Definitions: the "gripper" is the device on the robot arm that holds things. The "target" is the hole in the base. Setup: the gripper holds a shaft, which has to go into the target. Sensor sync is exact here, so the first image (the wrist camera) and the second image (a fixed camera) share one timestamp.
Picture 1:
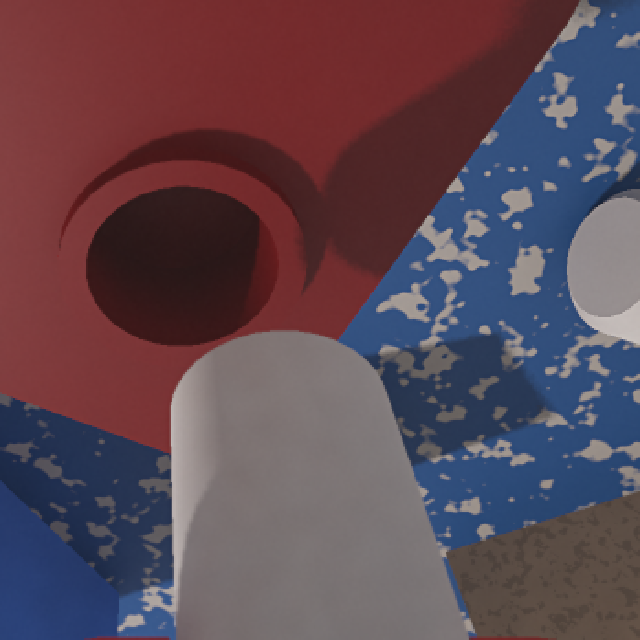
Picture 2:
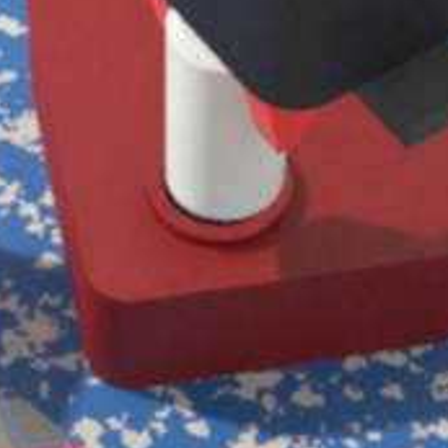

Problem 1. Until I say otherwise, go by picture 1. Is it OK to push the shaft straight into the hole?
No. Move the shaft 8.1 mm left and 7.9 mm towards the camera. Then guide it straight in.
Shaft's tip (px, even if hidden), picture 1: (275, 402)
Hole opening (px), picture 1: (181, 269)
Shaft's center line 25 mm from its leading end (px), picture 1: (315, 628)
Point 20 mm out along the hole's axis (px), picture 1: (193, 389)
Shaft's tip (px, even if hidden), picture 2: (224, 179)
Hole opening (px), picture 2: (219, 180)
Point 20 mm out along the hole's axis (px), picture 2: (223, 118)
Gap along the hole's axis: 15.0 mm
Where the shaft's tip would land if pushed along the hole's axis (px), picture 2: (221, 225)
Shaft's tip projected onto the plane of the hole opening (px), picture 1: (256, 313)
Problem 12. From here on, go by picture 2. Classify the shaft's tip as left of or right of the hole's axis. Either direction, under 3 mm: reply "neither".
neither
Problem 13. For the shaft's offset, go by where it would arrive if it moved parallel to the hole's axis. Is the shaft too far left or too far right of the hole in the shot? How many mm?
Right, 1.1 mm
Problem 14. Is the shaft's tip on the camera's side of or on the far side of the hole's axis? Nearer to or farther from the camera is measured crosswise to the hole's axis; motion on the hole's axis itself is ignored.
Camera's side
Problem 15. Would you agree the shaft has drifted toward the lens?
Yes
